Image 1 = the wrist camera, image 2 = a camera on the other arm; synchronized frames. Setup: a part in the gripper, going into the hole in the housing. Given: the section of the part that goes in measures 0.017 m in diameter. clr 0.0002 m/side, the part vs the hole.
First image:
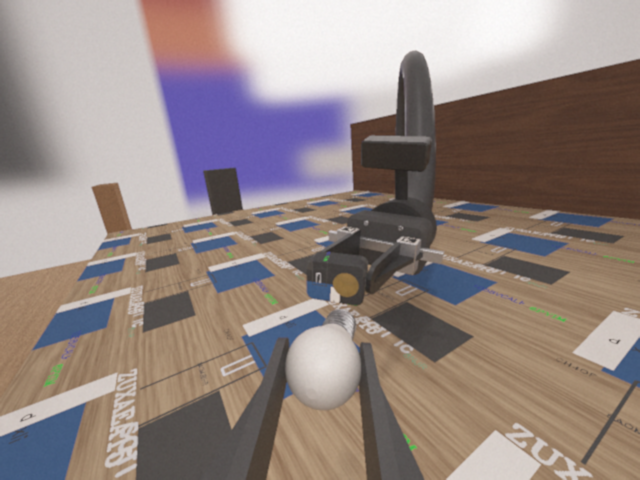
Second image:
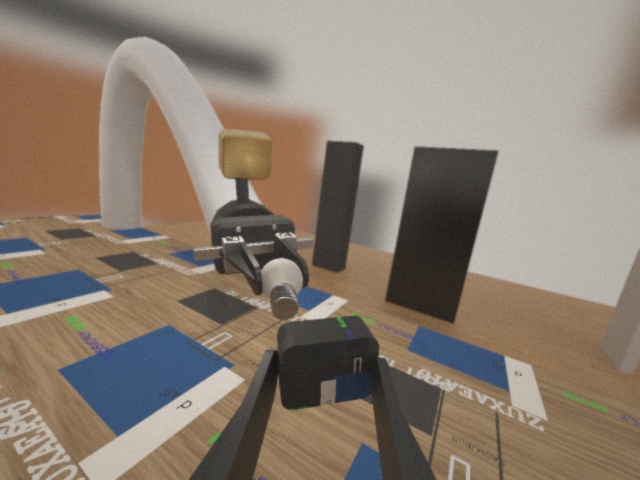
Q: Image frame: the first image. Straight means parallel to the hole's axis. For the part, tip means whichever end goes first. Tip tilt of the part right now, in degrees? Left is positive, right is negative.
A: -2.3°
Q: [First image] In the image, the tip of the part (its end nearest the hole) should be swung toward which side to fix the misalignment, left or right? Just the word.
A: left
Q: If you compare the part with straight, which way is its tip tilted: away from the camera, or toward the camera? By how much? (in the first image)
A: Away from the camera, 4.4 degrees
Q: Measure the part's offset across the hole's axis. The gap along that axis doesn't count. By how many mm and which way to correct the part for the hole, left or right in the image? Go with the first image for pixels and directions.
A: 5 mm left
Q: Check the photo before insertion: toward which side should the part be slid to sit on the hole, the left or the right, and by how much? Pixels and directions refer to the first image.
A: The left, 5 mm
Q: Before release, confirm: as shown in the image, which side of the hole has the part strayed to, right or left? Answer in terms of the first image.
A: Right
